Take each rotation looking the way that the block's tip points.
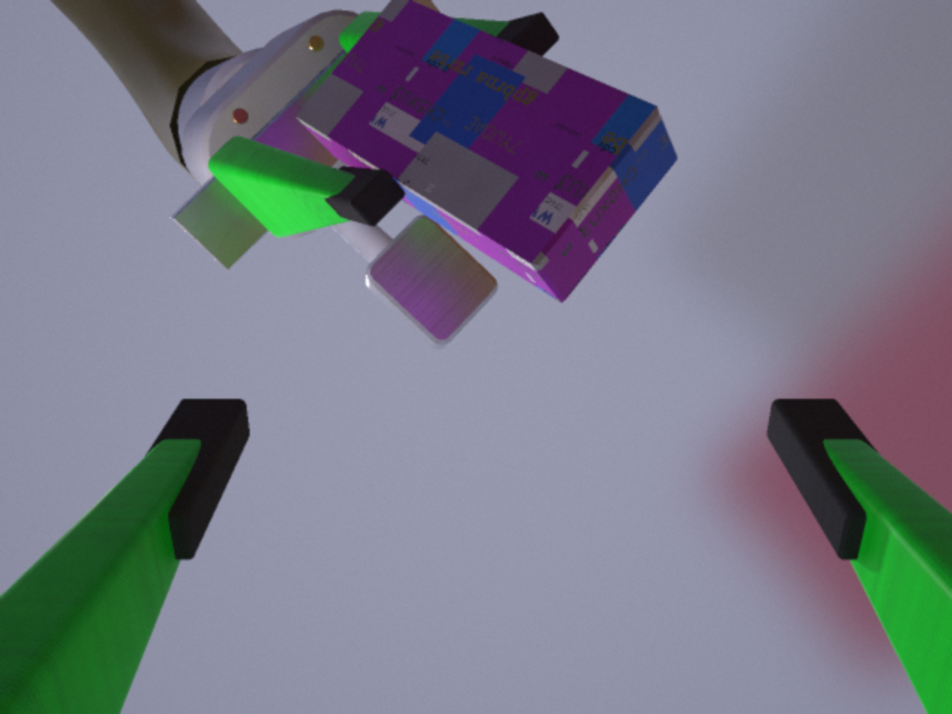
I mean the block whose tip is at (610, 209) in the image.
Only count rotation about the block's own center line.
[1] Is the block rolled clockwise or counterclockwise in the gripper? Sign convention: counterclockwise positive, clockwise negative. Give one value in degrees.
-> -7
